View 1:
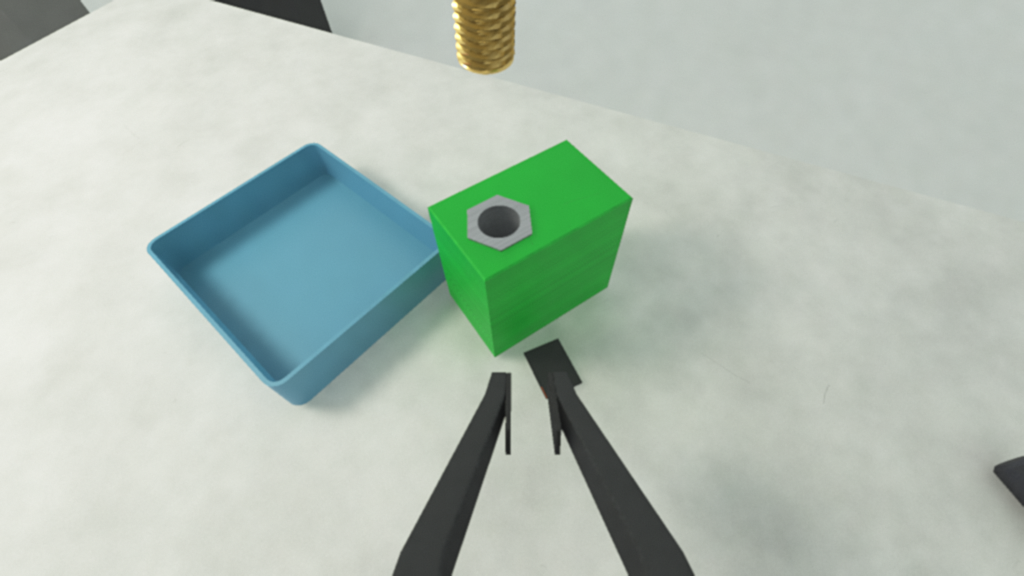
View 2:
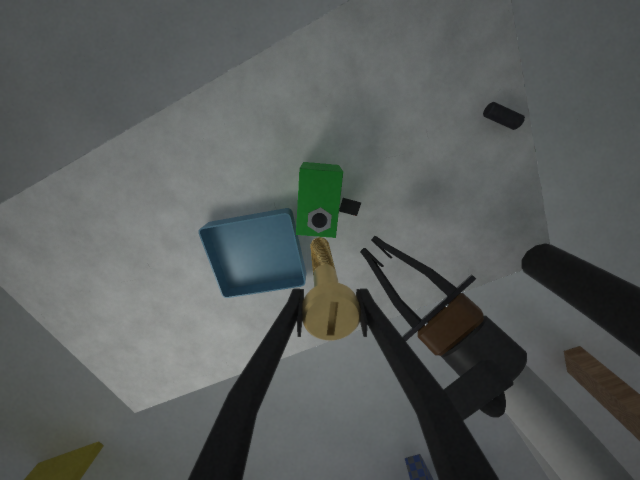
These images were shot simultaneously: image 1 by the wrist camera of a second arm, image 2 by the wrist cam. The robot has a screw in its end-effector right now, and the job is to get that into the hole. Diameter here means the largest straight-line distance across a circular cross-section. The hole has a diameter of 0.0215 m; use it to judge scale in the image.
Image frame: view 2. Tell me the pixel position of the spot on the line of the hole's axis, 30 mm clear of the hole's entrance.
[319, 227]
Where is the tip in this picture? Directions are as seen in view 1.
[485, 57]
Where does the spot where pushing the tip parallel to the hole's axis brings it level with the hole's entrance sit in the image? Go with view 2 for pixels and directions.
[319, 221]
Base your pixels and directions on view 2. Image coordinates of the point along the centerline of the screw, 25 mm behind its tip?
[321, 255]
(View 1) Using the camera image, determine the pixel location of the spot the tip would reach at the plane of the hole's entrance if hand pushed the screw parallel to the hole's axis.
[497, 222]
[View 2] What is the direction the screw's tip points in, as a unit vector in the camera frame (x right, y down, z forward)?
[-0.07, -0.37, 0.93]
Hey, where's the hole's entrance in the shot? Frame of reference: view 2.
[319, 220]
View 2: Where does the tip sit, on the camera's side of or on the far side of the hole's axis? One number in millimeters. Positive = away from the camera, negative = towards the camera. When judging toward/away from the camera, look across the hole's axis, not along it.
1.0
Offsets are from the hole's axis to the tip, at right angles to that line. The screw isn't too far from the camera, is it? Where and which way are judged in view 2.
Yes, it is.
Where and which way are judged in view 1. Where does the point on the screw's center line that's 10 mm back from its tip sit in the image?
[485, 28]
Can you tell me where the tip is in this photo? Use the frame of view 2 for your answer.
[319, 245]
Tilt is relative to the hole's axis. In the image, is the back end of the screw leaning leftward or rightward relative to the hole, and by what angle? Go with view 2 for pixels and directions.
Rightward, 4°
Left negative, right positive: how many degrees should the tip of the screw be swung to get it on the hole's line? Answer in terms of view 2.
4°
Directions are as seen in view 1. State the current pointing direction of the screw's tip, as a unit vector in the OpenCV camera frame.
[-0.02, 0.50, 0.87]
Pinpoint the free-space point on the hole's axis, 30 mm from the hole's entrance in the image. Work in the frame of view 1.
[495, 176]
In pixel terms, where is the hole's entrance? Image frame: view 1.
[498, 221]
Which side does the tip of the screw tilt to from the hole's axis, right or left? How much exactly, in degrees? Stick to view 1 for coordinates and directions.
2 deg left
